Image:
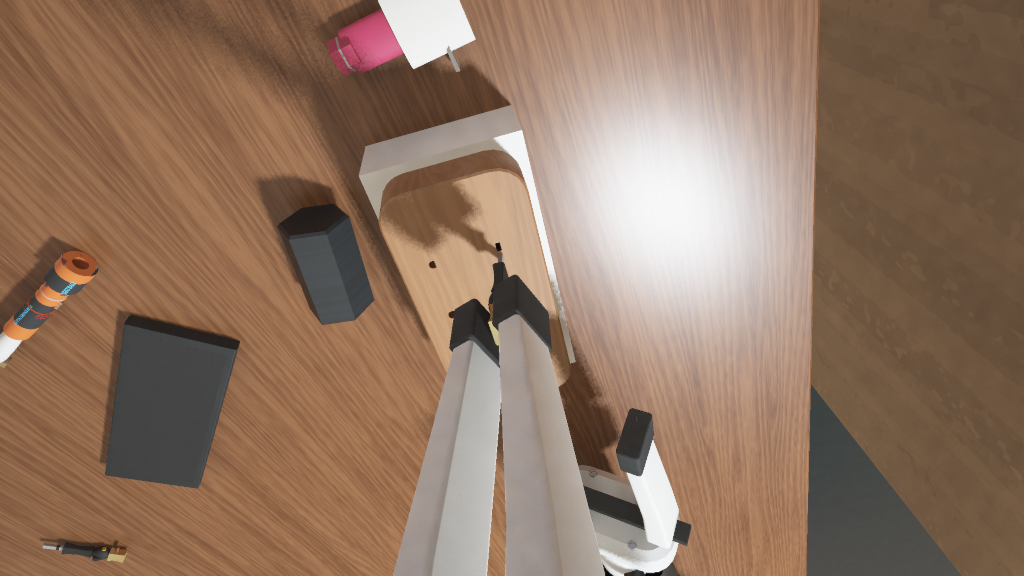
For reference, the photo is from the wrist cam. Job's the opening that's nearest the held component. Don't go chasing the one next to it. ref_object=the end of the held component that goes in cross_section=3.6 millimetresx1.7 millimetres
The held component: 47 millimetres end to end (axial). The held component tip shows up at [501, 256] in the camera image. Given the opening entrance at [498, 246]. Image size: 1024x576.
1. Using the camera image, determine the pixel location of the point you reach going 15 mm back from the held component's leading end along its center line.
[500, 277]

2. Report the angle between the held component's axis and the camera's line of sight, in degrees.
31°

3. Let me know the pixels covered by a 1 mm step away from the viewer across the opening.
2.2

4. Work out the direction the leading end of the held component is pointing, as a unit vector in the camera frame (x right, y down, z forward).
[0.00, -0.57, 0.82]

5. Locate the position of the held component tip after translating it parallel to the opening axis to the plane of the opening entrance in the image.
[501, 256]

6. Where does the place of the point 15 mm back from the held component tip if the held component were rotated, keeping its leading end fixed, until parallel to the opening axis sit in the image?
[505, 278]

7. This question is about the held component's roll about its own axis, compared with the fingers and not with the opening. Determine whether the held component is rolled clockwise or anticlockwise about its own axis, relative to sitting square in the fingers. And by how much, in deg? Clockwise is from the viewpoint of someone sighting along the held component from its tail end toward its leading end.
Unclear from this view: somewhere between 41° clockwise and 11° clockwise. I'd look again from closer, or from another side.

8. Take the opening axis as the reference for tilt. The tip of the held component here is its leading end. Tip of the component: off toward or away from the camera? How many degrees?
Away, 3°

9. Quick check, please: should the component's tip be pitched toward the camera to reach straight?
Yes

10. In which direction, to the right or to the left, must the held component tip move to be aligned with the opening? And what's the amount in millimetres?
0 mm

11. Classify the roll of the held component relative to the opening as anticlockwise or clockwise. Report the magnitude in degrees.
Unclear from this view: probably between 8° clockwise and 22° anticlockwise. A closer look or another angle would help.

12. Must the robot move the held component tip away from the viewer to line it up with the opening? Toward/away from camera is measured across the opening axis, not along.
No

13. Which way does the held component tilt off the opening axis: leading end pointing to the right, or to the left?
Right

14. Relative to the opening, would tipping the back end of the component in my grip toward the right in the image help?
Yes

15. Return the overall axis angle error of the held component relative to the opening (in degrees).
8°
